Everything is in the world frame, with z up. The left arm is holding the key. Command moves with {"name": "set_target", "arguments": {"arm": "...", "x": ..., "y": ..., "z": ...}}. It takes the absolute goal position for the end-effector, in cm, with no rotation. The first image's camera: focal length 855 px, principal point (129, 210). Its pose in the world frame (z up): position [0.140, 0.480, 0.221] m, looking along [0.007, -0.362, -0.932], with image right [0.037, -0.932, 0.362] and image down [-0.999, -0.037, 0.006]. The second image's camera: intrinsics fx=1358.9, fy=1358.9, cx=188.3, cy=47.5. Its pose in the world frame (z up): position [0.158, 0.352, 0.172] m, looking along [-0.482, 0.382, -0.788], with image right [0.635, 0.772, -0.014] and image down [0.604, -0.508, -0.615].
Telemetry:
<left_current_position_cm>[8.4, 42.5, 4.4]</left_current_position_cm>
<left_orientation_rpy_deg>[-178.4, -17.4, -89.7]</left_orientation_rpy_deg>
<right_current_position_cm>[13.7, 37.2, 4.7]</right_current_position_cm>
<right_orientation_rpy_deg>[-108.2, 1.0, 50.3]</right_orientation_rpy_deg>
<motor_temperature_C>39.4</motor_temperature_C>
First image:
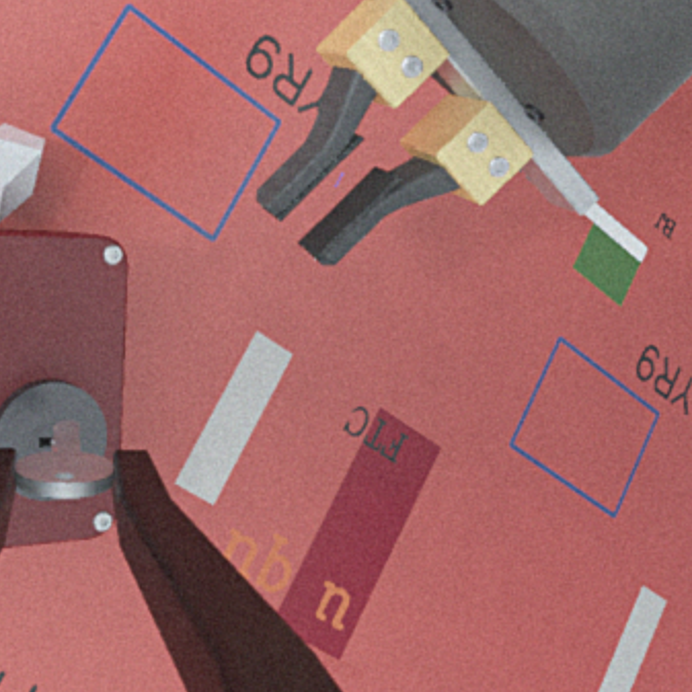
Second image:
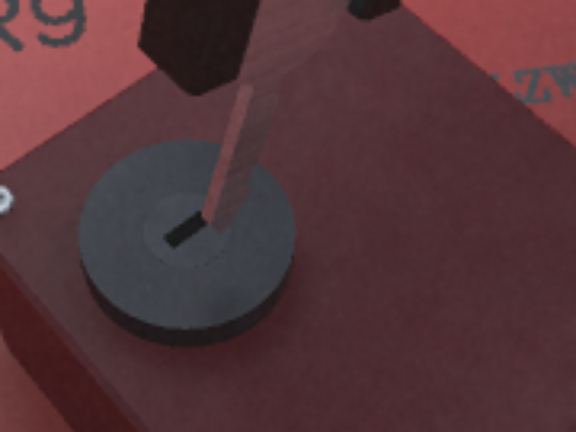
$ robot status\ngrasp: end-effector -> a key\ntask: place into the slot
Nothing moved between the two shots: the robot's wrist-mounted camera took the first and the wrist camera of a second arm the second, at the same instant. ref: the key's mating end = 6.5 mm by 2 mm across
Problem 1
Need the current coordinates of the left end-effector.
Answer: [8.4, 42.5, 4.4]

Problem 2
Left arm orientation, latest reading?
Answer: [-178.4, -17.4, -89.7]

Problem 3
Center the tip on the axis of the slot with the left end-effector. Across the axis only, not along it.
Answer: {"name": "set_target", "arguments": {"arm": "left", "x": 7.6, "y": 42.5, "z": 4.4}}
